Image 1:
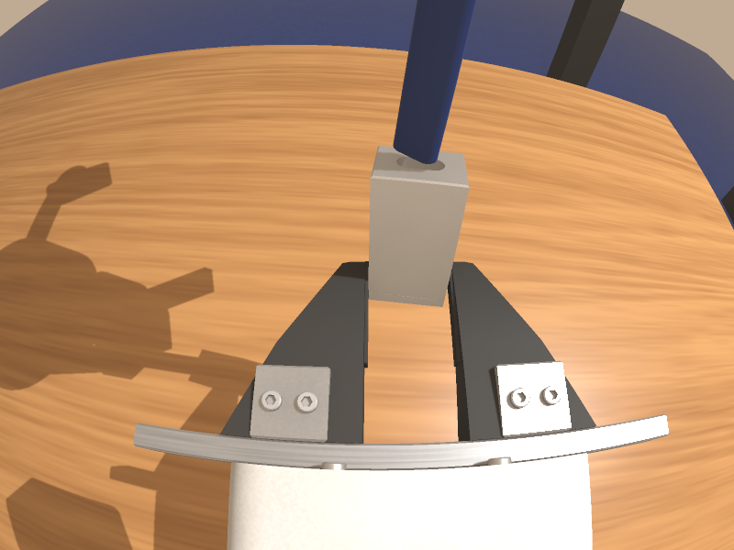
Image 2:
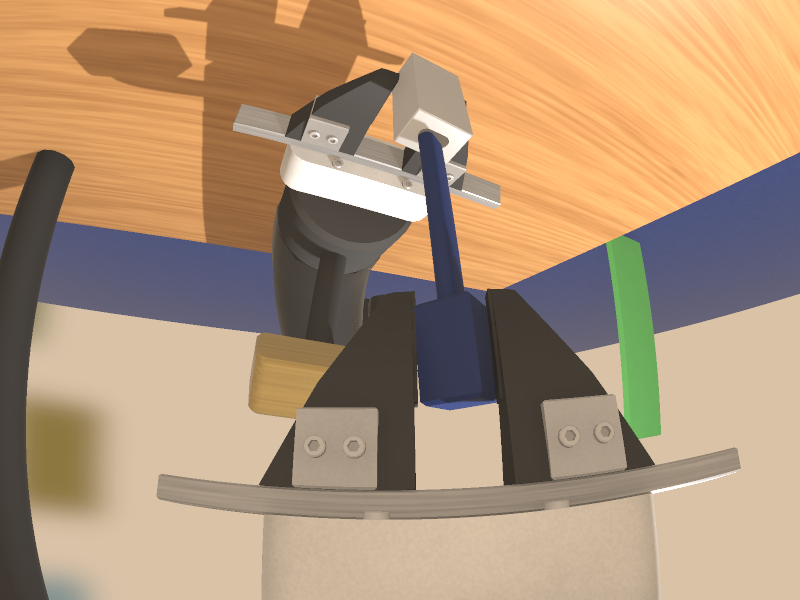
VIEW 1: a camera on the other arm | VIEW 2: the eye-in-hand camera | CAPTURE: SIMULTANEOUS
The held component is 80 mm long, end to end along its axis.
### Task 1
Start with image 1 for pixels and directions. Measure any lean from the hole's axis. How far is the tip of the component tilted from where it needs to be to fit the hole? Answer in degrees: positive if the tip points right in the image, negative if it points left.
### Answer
-6°
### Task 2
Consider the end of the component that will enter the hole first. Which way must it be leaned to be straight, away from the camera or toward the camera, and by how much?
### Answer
Toward the camera, 5°
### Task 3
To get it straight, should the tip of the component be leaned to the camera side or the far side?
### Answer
Lean it 5° to the camera side.
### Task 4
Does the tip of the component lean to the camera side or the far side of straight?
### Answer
It leans to the far side, by 5°.
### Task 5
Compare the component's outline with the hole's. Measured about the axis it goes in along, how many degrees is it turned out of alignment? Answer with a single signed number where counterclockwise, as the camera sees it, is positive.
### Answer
-29 degrees
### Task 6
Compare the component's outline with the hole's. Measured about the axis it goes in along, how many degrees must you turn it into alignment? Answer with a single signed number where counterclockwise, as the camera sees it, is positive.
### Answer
+29 degrees
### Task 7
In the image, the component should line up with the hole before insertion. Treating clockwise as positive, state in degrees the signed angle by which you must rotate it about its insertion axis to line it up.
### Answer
-29°
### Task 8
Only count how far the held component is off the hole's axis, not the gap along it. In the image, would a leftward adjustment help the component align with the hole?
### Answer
No
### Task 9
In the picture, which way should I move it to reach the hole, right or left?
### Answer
right
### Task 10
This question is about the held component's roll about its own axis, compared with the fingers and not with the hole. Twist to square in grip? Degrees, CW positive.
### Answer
+28°
